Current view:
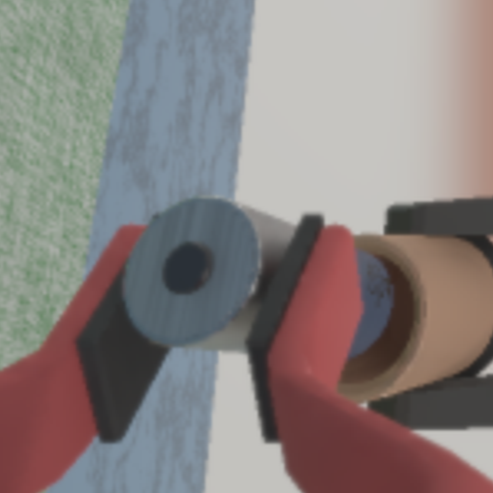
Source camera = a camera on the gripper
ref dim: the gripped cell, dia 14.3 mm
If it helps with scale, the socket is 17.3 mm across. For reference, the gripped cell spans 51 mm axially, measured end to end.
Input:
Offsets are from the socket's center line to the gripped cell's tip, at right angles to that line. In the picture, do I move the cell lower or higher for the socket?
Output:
Move it lower in the picture.
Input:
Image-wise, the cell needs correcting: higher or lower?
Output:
Lower
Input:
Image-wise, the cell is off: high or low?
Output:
High
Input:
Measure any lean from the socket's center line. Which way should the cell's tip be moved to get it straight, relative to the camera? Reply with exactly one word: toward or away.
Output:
toward
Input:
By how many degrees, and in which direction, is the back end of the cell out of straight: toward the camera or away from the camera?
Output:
6°, toward the camera
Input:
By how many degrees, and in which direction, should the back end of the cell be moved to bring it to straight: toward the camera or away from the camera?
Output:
6°, away from the camera
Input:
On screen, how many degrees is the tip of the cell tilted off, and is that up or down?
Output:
6°, down
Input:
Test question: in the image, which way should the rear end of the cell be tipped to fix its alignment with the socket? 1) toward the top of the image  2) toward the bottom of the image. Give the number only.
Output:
2
